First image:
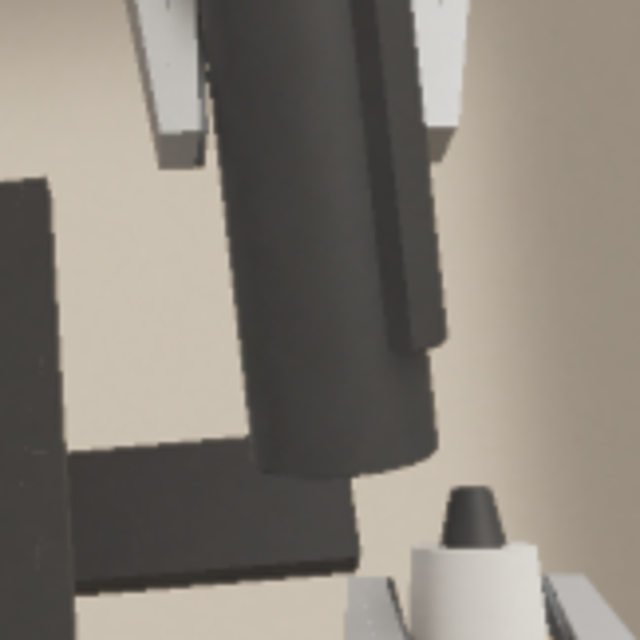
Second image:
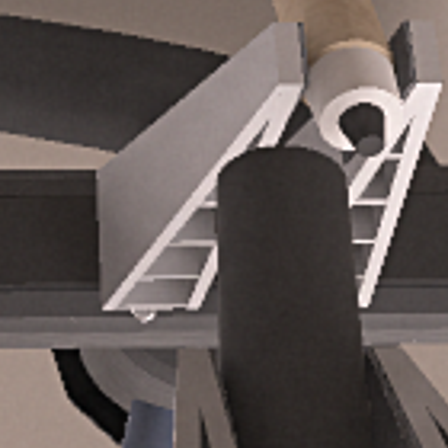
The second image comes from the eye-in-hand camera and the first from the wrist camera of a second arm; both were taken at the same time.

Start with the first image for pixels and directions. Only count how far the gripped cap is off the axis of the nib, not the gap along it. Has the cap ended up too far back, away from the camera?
No
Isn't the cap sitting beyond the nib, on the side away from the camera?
No
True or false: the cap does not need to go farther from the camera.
False
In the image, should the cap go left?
No
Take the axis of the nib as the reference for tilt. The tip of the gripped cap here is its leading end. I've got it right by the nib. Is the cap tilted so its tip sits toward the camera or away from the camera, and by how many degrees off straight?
Tip away from the camera, 12°
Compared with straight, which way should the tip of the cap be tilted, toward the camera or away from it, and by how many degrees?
Toward the camera, 12°
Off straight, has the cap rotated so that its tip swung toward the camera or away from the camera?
Away from the camera
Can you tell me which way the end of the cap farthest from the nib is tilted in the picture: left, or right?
Left
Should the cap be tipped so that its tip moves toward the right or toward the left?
Its tip should move toward the left.
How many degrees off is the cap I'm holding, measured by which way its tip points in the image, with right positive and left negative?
4°
